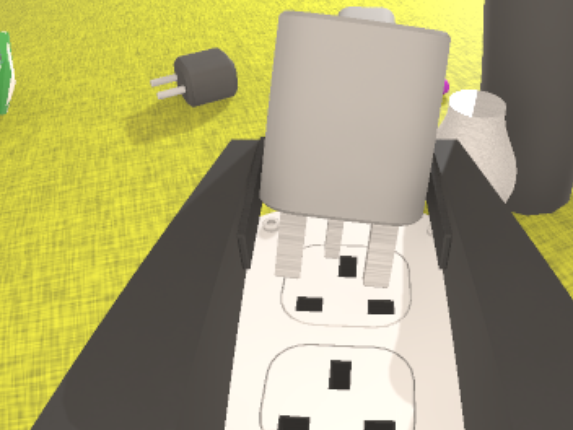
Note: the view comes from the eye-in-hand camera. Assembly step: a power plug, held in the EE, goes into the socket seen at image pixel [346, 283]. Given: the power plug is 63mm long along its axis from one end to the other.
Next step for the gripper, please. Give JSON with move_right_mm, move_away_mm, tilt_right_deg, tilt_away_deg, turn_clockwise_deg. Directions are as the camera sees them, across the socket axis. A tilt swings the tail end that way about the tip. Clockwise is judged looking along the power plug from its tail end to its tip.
{"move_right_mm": 4.4, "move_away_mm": 15.9, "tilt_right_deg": -8, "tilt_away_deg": -21, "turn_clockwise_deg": 3}

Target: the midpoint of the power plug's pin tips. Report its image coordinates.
[331, 264]

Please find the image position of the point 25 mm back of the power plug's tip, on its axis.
[343, 174]

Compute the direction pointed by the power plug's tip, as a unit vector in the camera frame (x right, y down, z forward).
[-0.13, 0.97, 0.19]

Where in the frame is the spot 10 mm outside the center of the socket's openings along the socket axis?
[346, 261]

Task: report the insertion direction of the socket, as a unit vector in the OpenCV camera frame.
[0.00, 0.84, 0.54]

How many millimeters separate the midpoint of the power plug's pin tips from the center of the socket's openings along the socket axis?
25.2 mm

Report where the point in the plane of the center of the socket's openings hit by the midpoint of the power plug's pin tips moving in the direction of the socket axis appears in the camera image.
[332, 322]
